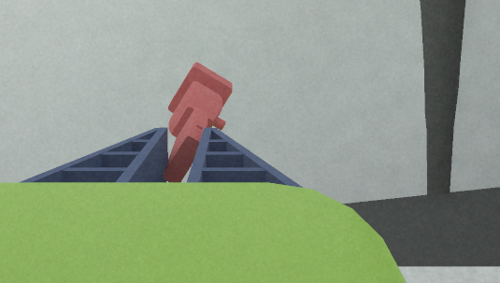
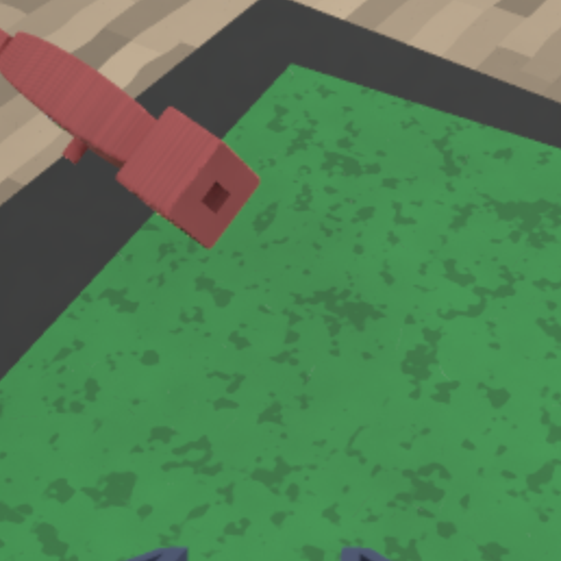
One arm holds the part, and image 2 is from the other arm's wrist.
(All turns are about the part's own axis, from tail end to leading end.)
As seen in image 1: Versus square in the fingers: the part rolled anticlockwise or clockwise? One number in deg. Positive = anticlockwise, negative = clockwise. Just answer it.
-32
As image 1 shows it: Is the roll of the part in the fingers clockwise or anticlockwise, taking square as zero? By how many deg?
32 degrees clockwise
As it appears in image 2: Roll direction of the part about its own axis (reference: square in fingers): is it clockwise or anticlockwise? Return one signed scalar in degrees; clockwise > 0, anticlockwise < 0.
-32
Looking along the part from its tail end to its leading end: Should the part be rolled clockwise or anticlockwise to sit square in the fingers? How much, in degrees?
32 degrees anticlockwise
